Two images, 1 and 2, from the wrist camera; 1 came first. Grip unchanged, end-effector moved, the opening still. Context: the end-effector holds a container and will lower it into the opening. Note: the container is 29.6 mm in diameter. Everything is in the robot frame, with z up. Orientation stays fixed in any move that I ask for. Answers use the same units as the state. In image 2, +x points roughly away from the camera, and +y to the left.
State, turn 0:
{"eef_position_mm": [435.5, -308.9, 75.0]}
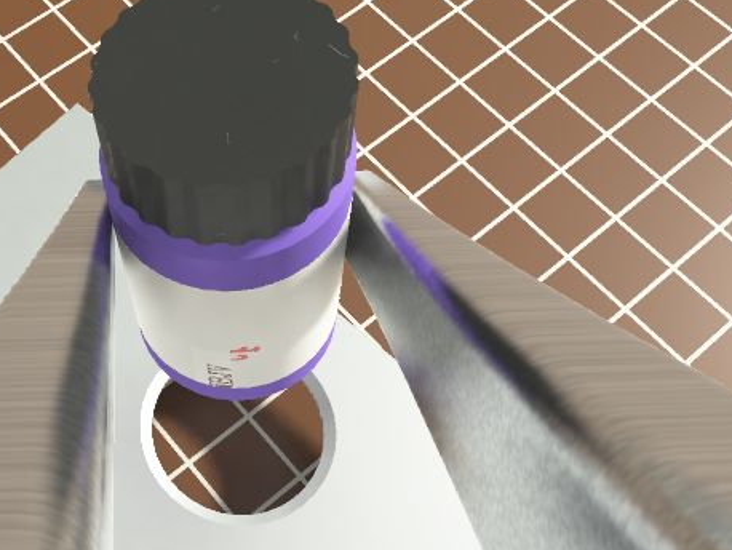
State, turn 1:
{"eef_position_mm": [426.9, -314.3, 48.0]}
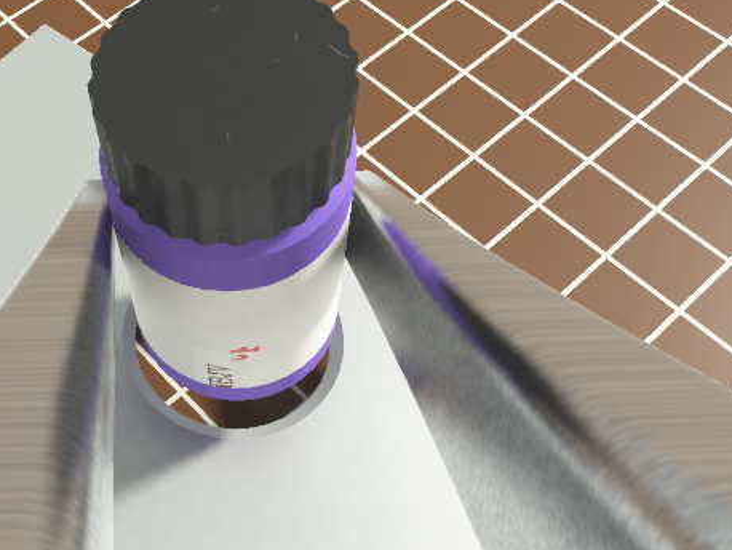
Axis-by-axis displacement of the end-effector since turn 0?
[-8.6, -5.4, -27.0]
